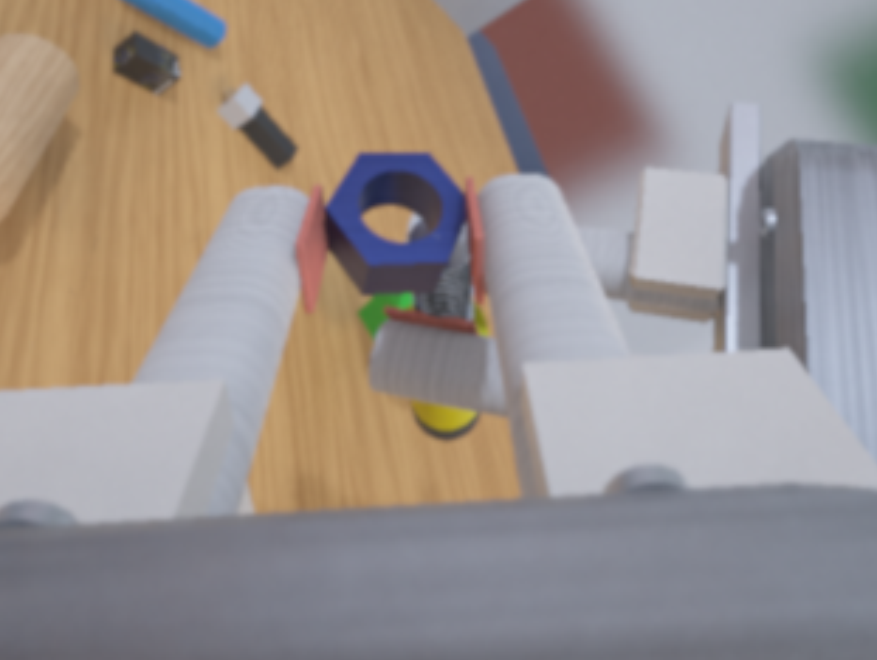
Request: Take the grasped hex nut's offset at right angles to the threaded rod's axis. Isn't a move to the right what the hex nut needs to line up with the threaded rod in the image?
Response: Yes
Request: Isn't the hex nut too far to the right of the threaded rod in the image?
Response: No
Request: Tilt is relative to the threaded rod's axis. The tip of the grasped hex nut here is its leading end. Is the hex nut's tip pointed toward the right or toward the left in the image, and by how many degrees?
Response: Toward the left, 12°
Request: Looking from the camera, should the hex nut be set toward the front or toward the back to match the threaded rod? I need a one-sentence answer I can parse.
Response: It should be set toward the back.
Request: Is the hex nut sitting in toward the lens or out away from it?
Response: in
